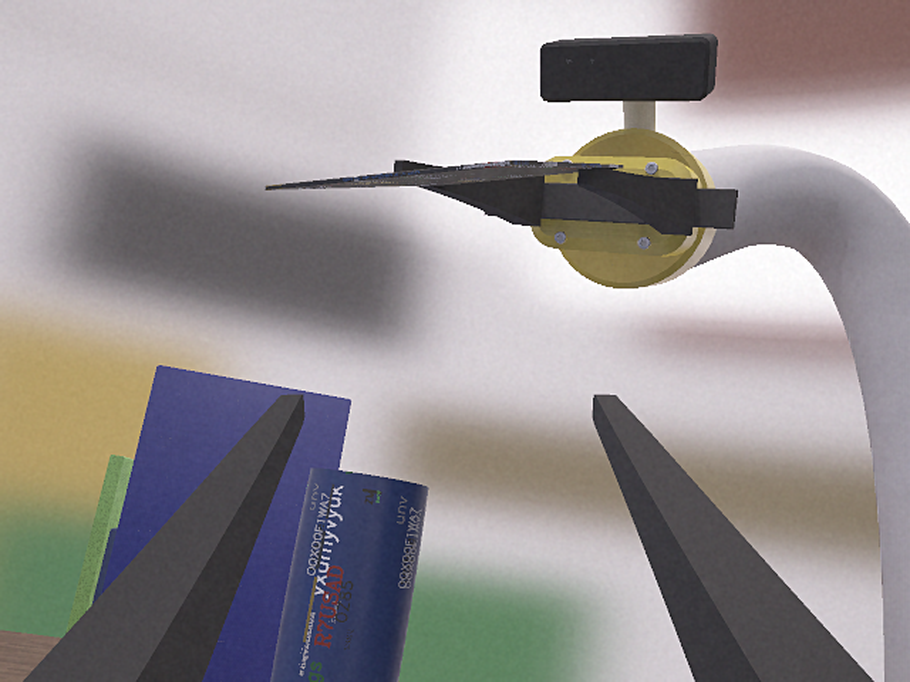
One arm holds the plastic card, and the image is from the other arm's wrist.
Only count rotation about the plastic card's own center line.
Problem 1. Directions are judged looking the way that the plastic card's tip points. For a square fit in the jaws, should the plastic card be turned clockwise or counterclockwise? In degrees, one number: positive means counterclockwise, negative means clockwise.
+6.9

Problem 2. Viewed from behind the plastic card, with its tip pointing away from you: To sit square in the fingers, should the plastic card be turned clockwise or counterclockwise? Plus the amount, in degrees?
counterclockwise, 6.9°

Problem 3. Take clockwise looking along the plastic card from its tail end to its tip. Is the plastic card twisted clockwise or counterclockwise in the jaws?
clockwise

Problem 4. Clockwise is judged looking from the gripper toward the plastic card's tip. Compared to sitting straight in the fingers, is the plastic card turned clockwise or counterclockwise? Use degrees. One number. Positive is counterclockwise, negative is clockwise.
-6.9
